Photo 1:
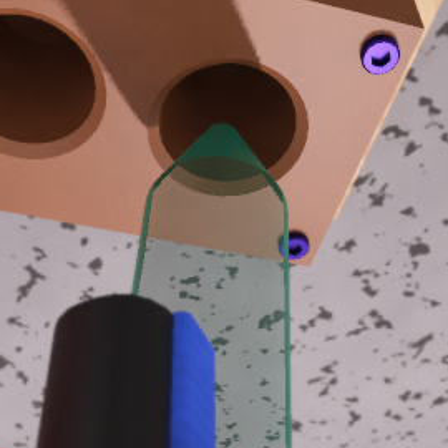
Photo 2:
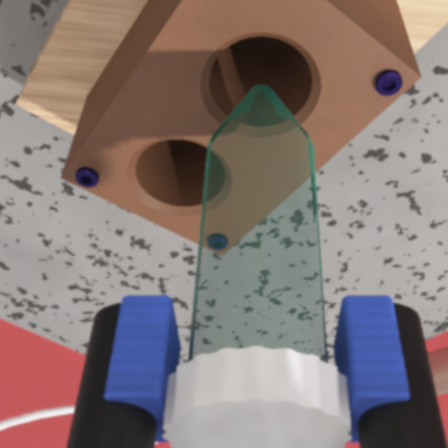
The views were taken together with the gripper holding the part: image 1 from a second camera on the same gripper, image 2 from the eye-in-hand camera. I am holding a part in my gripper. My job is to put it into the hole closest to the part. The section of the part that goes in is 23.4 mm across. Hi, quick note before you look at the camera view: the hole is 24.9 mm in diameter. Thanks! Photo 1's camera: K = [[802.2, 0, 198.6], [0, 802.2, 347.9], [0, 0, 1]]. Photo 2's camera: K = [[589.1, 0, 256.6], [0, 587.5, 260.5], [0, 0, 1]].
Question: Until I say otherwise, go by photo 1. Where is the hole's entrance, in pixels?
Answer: (227, 132)
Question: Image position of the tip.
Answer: (221, 137)
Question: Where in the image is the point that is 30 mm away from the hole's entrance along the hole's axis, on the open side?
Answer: (232, 246)
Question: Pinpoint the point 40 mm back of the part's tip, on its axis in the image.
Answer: (210, 300)
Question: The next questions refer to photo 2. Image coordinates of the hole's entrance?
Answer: (260, 89)
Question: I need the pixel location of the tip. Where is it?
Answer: (261, 94)
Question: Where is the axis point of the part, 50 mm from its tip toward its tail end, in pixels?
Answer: (259, 260)
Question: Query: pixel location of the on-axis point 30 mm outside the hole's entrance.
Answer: (261, 172)
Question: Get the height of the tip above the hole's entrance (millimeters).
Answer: 0 mm
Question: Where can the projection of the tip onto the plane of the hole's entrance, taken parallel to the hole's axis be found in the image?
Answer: (261, 93)
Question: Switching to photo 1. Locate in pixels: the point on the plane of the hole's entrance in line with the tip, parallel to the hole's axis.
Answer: (221, 136)
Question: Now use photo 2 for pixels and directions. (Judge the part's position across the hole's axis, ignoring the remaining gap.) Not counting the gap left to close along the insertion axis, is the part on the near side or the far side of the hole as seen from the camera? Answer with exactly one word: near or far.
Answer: far
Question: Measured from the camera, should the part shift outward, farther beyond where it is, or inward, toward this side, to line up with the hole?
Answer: Inward
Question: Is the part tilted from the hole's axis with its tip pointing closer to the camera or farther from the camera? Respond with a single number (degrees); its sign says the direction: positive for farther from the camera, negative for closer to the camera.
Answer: -3
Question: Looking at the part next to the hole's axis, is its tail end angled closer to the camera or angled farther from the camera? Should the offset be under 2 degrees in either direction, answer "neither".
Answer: Farther
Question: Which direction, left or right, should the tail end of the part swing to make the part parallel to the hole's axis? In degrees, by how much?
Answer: Right, 1 degree
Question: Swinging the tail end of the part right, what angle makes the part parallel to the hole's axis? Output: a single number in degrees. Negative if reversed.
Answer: 1
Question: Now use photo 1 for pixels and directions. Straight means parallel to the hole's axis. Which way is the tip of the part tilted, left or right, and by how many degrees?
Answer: Right, 3 degrees
